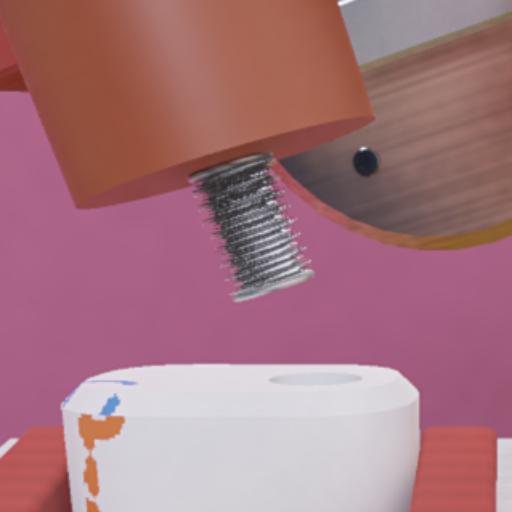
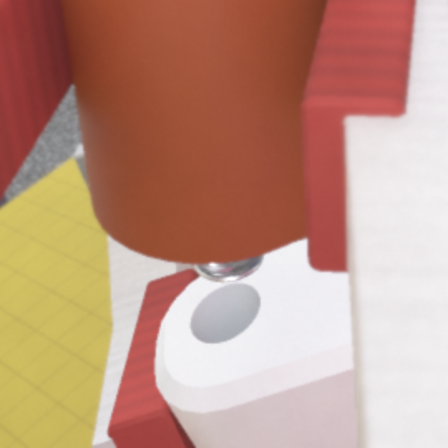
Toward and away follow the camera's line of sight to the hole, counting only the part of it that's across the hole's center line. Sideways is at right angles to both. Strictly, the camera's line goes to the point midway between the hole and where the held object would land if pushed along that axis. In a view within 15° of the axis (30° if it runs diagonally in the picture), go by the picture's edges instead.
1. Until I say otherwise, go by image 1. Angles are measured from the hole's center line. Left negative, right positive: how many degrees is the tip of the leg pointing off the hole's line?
17.1°
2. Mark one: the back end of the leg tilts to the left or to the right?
left
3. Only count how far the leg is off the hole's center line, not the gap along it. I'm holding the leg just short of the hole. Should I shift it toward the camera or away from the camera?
I should shift it toward the camera.
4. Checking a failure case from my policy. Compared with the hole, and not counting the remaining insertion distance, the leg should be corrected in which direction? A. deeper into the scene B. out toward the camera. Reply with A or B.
B
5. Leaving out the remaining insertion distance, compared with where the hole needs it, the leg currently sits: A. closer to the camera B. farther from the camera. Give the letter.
B
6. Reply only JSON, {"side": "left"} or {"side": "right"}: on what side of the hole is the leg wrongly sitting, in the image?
{"side": "left"}
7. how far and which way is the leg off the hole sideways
3.3 mm left
